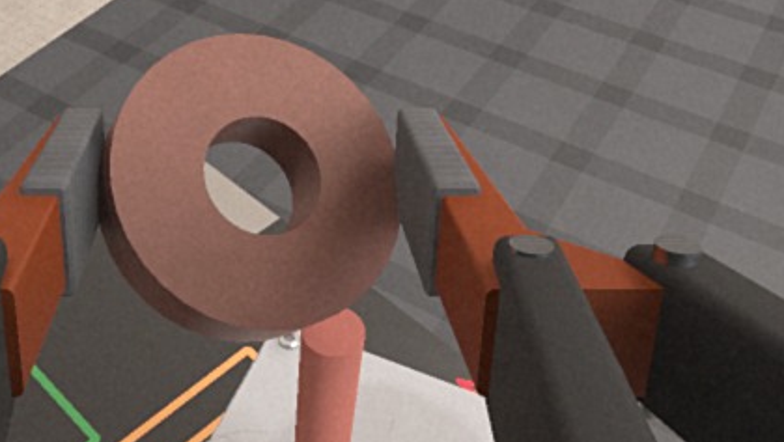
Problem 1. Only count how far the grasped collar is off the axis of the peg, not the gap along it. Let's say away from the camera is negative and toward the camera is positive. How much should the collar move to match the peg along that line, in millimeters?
+10 mm
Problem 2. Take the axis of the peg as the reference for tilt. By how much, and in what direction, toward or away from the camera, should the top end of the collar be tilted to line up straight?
27° away from the camera
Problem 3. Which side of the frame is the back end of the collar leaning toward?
Right
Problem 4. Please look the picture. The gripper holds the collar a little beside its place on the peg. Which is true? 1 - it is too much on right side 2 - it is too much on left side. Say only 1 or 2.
2
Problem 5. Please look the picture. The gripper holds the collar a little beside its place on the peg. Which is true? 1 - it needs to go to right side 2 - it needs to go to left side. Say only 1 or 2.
1
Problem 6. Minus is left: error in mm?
-16 mm
